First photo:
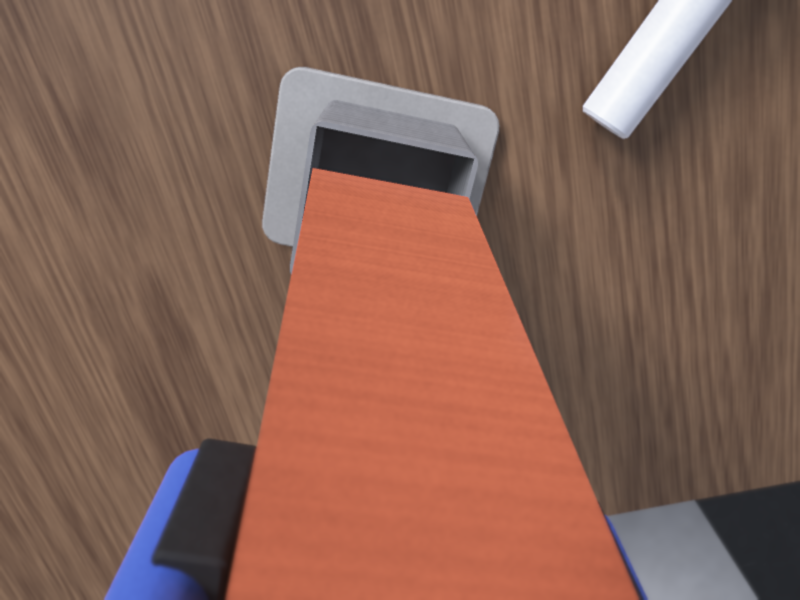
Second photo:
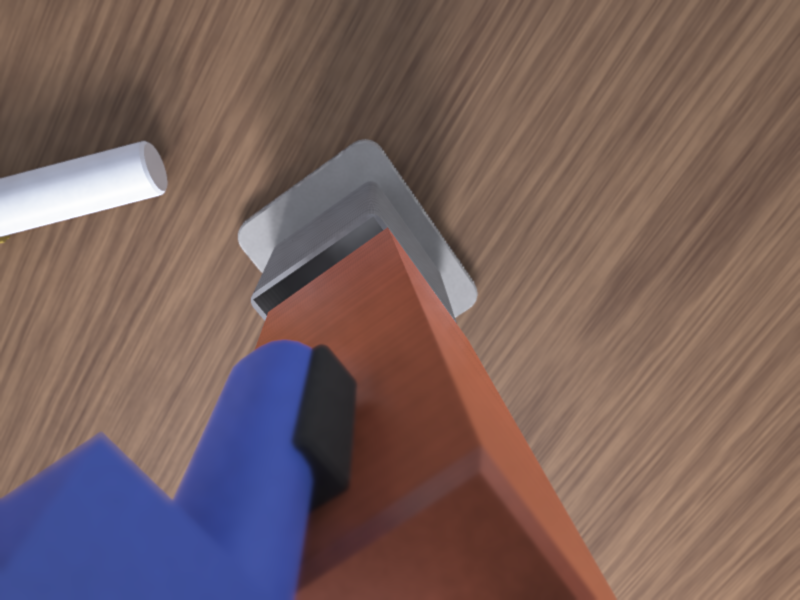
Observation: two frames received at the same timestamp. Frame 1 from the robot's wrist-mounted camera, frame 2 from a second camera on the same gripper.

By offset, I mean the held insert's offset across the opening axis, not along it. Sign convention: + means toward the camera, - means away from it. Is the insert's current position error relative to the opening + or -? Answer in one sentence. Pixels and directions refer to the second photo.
The error is +.
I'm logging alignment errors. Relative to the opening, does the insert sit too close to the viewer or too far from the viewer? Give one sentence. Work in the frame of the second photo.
It sits too close to the viewer.
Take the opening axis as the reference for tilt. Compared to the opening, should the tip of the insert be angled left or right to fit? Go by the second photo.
Right.
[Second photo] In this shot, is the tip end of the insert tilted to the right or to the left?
It's tilted to the left.
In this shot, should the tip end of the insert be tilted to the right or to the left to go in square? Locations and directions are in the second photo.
It should be tilted to the right.
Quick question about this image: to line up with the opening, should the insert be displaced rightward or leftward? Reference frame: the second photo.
It should be displaced leftward.
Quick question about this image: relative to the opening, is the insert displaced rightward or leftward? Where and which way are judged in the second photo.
It's displaced rightward.
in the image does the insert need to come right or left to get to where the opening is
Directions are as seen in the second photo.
left
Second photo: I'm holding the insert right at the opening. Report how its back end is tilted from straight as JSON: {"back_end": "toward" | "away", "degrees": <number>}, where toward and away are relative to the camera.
{"back_end": "toward", "degrees": 5}
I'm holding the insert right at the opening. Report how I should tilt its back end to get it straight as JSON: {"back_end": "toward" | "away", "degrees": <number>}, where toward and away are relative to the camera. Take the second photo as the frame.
{"back_end": "away", "degrees": 5}
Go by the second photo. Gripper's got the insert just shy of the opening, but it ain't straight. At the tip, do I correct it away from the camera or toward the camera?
Toward
